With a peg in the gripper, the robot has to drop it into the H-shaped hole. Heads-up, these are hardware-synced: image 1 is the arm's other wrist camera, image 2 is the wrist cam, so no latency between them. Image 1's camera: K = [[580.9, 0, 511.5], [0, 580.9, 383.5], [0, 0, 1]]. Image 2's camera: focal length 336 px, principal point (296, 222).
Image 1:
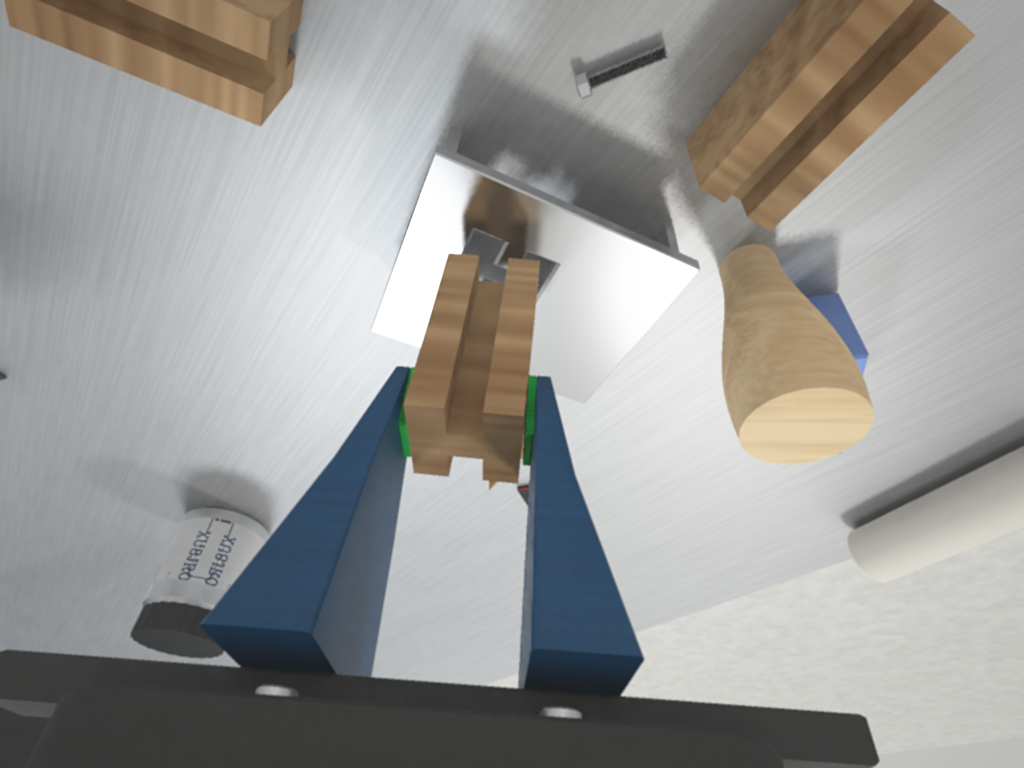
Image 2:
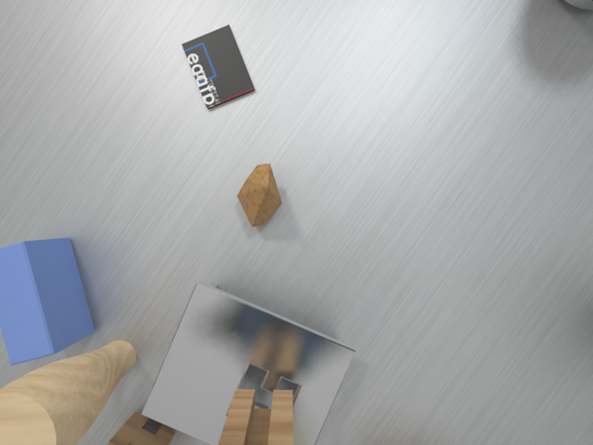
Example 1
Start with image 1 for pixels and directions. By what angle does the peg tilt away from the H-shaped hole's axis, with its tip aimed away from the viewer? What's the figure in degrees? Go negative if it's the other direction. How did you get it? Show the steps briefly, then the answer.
Tip at (493, 293)
30 mm back along its center line: (477, 380)
If it were straight, that would be at (481, 382)
The difference has a component of 1.1 px toward the viewer
At about 3.13 px/mm, that's 1.1 / 3.13 = 0.4 mm
Its tail end leans asin(0.4 / 30) = 1° that way, so its tip points away from the viewer
Answer: 1
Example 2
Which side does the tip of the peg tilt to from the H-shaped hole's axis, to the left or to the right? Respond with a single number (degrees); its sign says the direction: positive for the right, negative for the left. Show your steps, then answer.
Tip at (493, 293)
30 mm back along its center line: (477, 380)
If it were straight, that would be at (481, 382)
The difference has a component of 5.0 px to the left
At about 4.68 px/mm, that's 5.0 / 4.68 = 1.1 mm
Its tail end leans asin(1.1 / 30) = 2° that way, so its tip points to the right
Answer: 2
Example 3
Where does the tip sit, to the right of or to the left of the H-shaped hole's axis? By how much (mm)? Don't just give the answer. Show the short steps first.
Tip at (493, 293), H-shaped hole at (499, 281)
Gap along the axis ≈ 8.0 mm
Pushed straight in, it lands at (495, 273)
Its miss has a component of 4.3 px to the left
Scale that way ≈ 3.86 px/mm
Offset = 4.3 / 3.86 = 1.1 mm
Answer: 1.1 mm left
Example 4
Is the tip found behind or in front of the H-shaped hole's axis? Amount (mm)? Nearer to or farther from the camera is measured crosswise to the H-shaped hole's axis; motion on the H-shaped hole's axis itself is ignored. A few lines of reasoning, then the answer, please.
Image 1: tip at (493, 293), H-shaped hole at (499, 281)
Image 2: tip at (263, 417), H-shaped hole at (263, 400)
Let g be the gap along the axis, d the offset away from image 1's camera, and s the offset to the right in image 1
s ≈ -1.1 mm
In image 1 it looks 3.2 mm out along the axis: 0.62 g + 0.79 d = 3.2
In image 2 it looks 5.7 mm out along the axis: 0.49 g - 0.87 d + 0.1 s = 5.7
Solving: g = 8.0 mm, d = -2.2 mm
Answer: 2.2 mm in front
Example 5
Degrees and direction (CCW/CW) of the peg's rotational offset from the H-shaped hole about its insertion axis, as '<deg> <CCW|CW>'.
22 CCW
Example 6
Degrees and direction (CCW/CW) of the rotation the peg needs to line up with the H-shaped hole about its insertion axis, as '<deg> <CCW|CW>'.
22 CW
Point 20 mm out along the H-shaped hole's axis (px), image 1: (492, 333)
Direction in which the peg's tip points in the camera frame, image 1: [0.09, -0.73, 0.68]
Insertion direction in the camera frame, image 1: [0.06, -0.74, 0.67]
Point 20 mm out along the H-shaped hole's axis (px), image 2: (256, 431)
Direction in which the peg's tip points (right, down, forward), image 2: [-0.01, -0.03, 1.00]
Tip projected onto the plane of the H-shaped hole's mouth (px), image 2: (265, 405)
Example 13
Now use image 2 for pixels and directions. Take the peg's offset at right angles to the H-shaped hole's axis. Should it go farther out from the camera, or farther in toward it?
Farther in toward the camera, 2.0 mm.
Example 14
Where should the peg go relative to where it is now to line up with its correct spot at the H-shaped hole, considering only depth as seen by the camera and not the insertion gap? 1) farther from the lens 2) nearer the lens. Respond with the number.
2
